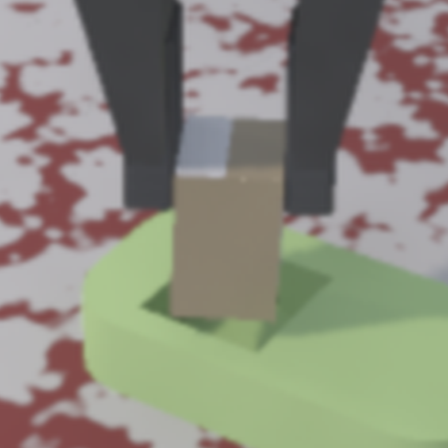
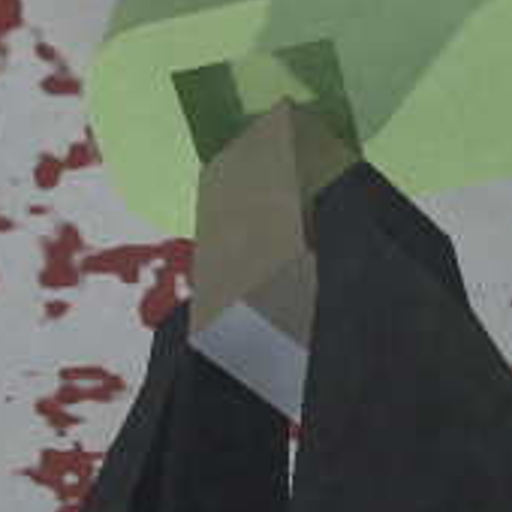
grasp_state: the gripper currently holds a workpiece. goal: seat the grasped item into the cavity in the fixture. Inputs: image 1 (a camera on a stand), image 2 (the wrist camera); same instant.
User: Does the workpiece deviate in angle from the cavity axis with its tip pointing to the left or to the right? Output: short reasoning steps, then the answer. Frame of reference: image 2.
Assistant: Tip at (285, 168)
20 mm back along its center line: (297, 291)
If it were straight, that would be at (286, 293)
The difference has a component of 11.1 px to the right
At about 8.92 px/mm, that's 11.1 / 8.92 = 1.2 mm
Its rear end leans asin(1.2 / 20) = 3° that way, so its tip points to the left
Final answer: left

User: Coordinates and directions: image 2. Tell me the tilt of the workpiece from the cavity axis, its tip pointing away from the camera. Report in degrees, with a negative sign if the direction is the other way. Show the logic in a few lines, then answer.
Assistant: If it were straight, the workpiece would be seen about 40° from end-on
It's seen about 39° from end-on
Its rear end leans 40 - 39 = 1° nearer to the camera, so its tip points further from the camera
Final answer: +1

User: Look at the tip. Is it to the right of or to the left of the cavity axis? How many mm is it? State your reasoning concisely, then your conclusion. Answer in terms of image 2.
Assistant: Tip at (285, 168), cavity at (271, 124)
Gap along the axis ≈ 4.2 mm
Pushed straight in, it lands at (284, 148)
Its miss has a component of 13.5 px to the right
Scale that way ≈ 7.0 px/mm
Offset = 13.5 / 7.0 = 1.9 mm
Final answer: right, 1.9 mm

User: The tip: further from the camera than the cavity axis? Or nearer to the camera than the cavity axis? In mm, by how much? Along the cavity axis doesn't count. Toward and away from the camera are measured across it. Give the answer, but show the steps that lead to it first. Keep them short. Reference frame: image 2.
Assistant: Image 2: tip at (285, 168), cavity at (271, 124)
Image 1: tip at (226, 285), cavity at (237, 292)
Let g be the gap along the axis, d the offset away from image 2's camera, and s the offset to the right in image 2
s ≈ 1.9 mm
In image 2 it looks 5.6 mm out along the axis: 0.6 g + 0.8 d - 0.01 s = 5.6
In image 1 it looks 1.1 mm out along the axis: 0.82 g - 0.37 d - 0.43 s = 1.1
Solving: g = 4.1 mm, d = 3.9 mm
Final answer: further, 3.9 mm

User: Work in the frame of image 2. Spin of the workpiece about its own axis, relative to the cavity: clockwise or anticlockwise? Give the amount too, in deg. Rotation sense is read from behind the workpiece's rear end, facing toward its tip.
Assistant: anticlockwise, 30°

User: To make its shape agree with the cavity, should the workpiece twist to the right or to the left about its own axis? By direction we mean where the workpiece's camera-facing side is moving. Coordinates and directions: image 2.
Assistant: right
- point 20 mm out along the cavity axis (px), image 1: (236, 185)
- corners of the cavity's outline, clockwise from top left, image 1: (138, 307), (219, 236), (333, 277), (257, 353)
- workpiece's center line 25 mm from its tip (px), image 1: (233, 151)
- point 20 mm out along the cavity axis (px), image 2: (269, 235)
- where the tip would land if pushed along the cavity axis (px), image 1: (227, 307)

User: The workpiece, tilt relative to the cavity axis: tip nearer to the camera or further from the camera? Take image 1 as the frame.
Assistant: further

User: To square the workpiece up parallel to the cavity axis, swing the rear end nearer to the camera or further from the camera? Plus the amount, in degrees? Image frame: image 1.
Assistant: further, 2°
